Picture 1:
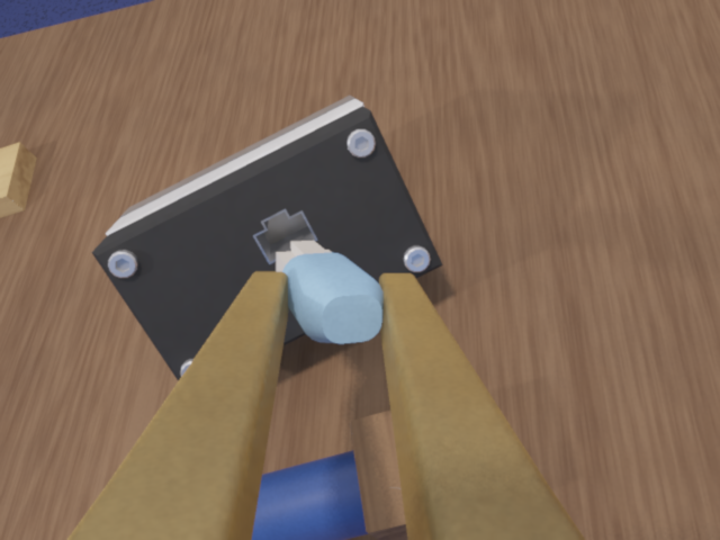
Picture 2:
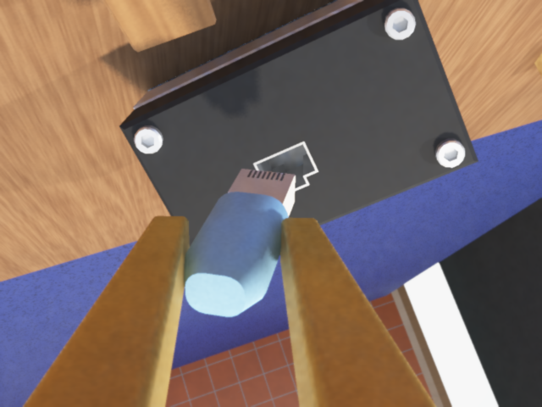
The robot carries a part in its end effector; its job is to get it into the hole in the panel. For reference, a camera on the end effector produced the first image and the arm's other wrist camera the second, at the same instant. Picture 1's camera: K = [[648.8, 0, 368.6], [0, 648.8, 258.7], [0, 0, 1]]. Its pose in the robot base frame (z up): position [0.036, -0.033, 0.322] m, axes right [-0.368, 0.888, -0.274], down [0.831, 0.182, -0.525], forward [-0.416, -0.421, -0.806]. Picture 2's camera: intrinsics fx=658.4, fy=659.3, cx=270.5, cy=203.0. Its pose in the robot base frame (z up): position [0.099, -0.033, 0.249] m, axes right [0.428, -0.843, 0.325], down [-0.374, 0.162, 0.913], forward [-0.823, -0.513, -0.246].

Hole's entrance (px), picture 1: [285, 237]
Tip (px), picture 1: [302, 265]
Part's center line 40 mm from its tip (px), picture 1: [351, 317]
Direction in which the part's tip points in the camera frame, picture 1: [-0.29, -0.20, 0.93]
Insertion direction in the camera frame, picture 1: [-0.14, -0.30, 0.95]
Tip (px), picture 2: [268, 184]
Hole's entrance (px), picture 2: [285, 167]
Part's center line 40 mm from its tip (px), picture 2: [216, 292]
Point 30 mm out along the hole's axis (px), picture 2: [281, 219]
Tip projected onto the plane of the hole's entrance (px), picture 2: [271, 159]
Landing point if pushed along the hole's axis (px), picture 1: [299, 244]
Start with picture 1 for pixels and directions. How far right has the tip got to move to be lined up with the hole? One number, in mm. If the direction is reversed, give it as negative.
-3.2
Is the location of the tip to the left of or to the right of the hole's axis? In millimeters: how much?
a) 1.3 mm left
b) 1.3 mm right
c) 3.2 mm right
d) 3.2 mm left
c
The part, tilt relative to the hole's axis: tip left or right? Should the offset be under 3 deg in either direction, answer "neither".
Left
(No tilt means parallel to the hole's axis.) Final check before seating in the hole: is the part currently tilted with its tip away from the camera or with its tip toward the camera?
It is tilted with its tip 4° away from the camera.
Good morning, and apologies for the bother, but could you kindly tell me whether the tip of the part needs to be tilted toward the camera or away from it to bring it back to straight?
Toward
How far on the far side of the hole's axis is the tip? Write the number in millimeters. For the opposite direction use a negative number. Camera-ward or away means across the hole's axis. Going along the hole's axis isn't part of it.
2.1
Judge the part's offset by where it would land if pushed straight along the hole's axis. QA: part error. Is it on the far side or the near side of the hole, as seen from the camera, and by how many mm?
Far side, 2.1 mm
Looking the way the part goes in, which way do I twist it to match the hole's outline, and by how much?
Counterclockwise, 27°
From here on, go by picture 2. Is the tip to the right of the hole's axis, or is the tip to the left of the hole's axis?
Left
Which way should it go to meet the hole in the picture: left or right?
Right
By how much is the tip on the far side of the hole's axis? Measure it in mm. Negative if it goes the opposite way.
-1.6
